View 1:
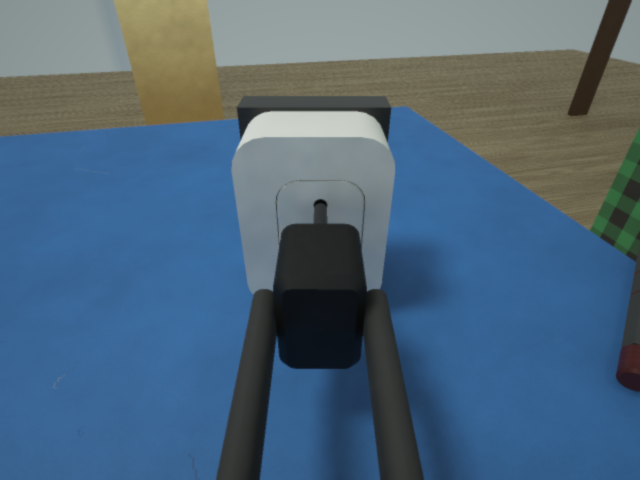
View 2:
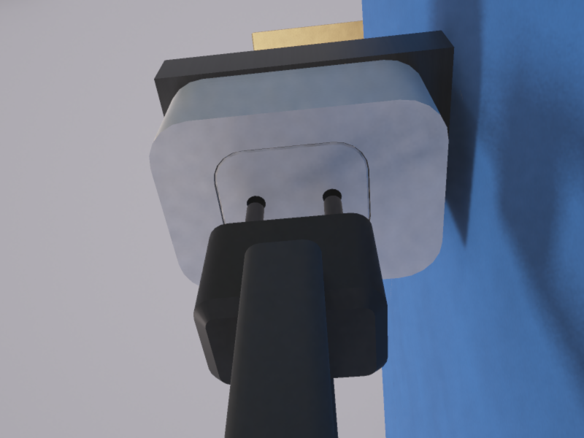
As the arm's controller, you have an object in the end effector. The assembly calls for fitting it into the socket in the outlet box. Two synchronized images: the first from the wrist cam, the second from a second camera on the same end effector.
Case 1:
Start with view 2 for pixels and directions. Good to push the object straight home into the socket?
Yes. It's lined up and straight, so push it straight in.

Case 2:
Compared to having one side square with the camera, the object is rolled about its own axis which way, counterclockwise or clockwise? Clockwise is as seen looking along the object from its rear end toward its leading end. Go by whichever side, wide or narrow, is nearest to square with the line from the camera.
counterclockwise

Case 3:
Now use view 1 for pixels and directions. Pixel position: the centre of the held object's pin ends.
[320, 232]

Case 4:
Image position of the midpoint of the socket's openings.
[320, 228]

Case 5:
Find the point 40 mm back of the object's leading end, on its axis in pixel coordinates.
[319, 316]

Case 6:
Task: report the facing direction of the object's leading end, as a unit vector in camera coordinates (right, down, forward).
[0.00, -0.57, 0.82]

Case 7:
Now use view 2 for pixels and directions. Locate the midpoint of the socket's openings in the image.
[294, 200]

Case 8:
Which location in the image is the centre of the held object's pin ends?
[293, 205]

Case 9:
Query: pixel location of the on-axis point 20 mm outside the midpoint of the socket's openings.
[294, 250]

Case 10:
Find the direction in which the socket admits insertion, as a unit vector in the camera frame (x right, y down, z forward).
[0.00, -0.58, 0.82]

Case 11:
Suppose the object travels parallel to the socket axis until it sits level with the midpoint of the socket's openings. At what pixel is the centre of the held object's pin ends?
[293, 200]

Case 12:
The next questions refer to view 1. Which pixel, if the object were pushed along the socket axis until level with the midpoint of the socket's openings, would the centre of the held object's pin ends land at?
[320, 228]

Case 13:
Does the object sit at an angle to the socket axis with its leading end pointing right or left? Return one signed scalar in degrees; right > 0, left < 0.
0.3
